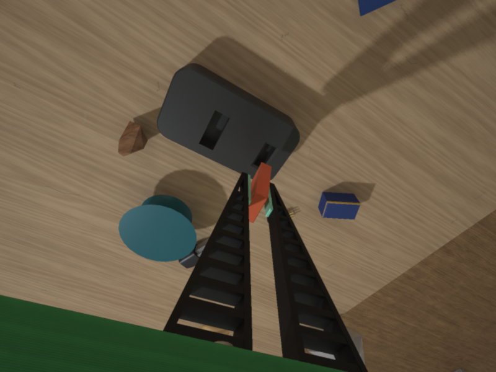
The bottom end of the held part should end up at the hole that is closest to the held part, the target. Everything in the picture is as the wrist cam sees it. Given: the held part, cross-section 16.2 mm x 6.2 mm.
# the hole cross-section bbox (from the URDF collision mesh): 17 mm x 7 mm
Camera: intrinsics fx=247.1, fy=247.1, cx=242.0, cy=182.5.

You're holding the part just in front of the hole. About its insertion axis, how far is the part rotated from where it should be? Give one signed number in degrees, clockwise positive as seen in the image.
-5.6°

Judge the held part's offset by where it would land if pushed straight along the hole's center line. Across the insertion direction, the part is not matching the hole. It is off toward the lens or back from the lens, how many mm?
Back from the lens, 2 mm.

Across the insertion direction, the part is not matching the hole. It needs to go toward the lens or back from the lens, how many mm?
Toward the lens, 2 mm.

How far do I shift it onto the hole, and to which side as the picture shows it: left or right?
4 mm to the right

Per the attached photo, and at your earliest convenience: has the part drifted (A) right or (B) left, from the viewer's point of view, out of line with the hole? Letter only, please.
B

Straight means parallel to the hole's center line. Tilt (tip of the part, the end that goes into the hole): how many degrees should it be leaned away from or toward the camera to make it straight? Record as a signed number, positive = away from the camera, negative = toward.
-6.2°

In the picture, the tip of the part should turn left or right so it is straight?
left

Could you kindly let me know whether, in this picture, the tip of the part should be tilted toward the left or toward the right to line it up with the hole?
The tip should be tilted toward the left.
